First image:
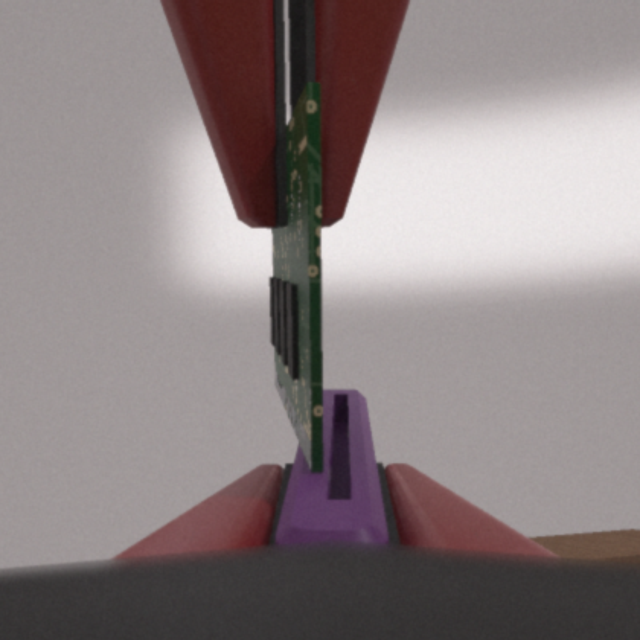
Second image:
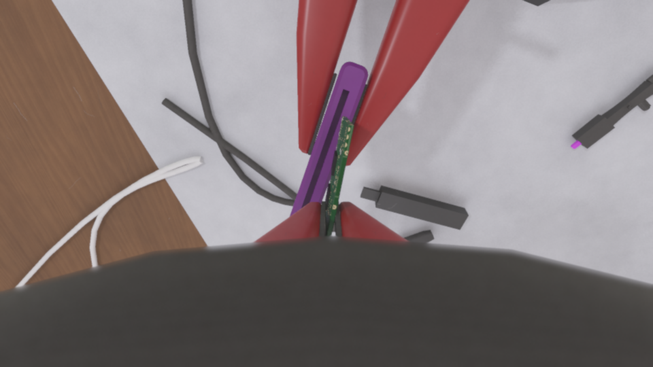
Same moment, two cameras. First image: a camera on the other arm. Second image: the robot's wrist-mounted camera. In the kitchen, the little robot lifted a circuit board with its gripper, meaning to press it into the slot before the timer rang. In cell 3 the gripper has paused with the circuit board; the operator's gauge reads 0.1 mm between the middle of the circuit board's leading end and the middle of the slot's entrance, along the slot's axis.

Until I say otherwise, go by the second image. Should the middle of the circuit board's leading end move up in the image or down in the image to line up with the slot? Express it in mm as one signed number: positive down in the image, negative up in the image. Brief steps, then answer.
Leading end at [329, 190], slot at [319, 166]
Gap along the axis ≈ 0.1 mm
Pushed straight in, it lands at [329, 190]
Its miss has a component of 24.5 px down in the image
Scale that way ≈ 2.16 px/mm
Offset = 24.5 / 2.16 = 11.3 mm
Final answer: -11.3
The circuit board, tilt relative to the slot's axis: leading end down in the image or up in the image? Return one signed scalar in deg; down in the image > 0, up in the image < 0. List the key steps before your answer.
Leading end at [329, 190]
30 mm back along its center line: [329, 213]
If it were straight, that would be at [329, 213]
The difference has a component of 0.0 px up in the image
At about 2.57 px/mm, that's 0.0 / 2.57 = 0.0 mm
Its rear end leans asin(0.0 / 30) = 0° that way
Final answer: 0
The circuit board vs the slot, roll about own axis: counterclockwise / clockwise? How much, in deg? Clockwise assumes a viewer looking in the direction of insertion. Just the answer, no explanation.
Counterclockwise, 9°
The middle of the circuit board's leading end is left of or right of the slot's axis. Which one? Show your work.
Leading end at [329, 190], slot at [319, 166]
Gap along the axis ≈ 0.1 mm
Pushed straight in, it lands at [329, 190]
Its miss has a component of 10.4 px right
Scale that way ≈ 2.22 px/mm
Offset = 10.4 / 2.22 = 4.7 mm
Final answer: Right
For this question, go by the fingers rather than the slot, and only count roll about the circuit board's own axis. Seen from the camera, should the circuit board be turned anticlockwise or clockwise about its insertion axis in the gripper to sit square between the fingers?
Anticlockwise
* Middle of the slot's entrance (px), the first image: [340, 431]
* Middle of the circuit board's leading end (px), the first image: [293, 418]
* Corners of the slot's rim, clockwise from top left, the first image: [334, 393], [348, 393], [351, 499], [326, 499]
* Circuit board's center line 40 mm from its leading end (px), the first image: [288, 175]
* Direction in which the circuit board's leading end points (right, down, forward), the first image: [0.01, 0.97, 0.24]
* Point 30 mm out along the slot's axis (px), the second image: [316, 183]
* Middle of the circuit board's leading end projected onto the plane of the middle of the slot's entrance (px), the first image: [293, 419]
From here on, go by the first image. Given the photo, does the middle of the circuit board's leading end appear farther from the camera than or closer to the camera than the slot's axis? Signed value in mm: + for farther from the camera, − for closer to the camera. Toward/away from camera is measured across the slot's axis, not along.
+9.5
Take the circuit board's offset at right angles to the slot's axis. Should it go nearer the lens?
Yes
